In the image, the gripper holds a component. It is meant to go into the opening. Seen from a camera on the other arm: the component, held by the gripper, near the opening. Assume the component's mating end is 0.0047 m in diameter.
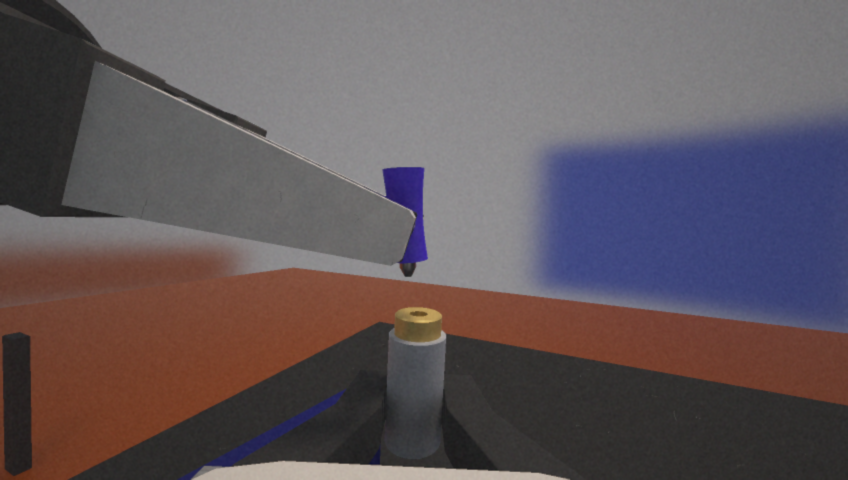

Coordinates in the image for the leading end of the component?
(408,276)

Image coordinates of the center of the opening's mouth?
(418,313)

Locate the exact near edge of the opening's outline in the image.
(418,316)

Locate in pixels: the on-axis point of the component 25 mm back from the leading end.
(404,186)

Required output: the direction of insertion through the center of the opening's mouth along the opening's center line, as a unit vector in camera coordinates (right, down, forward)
[-0.05, 1.00, 0.07]

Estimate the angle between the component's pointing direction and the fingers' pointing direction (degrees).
70°

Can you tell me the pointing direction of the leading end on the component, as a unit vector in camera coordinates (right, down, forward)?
[0.04, 0.99, 0.13]

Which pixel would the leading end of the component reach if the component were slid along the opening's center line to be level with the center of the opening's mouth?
(406,315)

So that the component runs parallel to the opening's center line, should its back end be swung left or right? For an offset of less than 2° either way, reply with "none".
right

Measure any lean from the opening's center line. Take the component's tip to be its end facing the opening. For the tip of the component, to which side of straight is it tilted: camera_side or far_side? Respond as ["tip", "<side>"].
["tip", "far_side"]

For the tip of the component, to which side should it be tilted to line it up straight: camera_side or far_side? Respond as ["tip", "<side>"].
["tip", "camera_side"]

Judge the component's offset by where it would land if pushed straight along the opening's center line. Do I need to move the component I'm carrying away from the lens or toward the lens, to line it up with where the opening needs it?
I need to move it away from the lens.

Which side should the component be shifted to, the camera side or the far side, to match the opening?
The far side, 2.8 mm.
